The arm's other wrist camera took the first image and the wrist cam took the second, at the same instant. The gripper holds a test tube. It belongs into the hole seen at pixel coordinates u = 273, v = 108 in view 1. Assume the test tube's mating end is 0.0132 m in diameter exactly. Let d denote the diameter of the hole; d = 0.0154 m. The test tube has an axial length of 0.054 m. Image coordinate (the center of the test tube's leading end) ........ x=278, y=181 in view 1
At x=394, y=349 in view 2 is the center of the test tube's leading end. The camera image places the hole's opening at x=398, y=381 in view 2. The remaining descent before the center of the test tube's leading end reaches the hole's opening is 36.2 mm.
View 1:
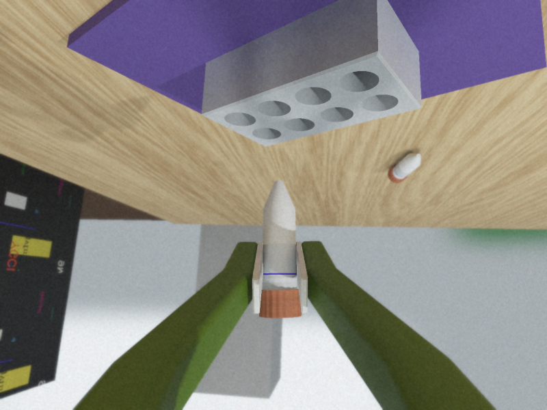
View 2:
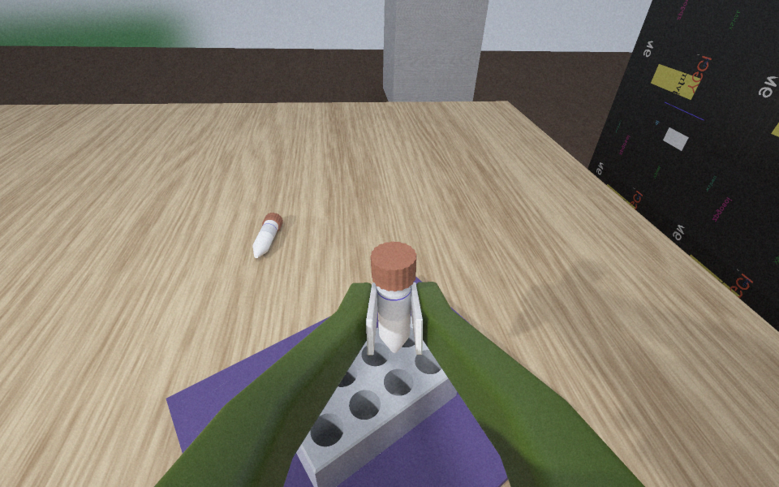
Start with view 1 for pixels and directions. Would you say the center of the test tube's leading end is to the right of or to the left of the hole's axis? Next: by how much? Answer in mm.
3.3 mm right

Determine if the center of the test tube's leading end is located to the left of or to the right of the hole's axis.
right

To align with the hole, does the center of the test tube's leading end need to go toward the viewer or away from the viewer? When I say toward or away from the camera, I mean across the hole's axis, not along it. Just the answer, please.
away

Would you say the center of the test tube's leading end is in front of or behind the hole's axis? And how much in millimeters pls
7.1 mm in front

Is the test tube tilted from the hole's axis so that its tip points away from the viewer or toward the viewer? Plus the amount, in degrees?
1 deg toward

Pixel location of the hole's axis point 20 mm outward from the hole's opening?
x=272, y=150

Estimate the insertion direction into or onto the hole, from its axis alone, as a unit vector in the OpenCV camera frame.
[0.04, -0.98, 0.22]

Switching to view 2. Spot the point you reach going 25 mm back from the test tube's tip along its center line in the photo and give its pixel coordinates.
x=394, y=310

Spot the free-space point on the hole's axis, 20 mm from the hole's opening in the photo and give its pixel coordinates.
x=400, y=358

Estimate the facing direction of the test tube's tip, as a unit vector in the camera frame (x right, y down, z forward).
[0.01, 0.80, 0.60]

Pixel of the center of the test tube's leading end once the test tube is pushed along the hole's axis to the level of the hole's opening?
x=391, y=394

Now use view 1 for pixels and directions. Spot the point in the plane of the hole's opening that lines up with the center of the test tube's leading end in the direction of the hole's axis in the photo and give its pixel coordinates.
x=281, y=101

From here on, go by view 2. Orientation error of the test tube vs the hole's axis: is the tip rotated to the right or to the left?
right

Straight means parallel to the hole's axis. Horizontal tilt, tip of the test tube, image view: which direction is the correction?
Left
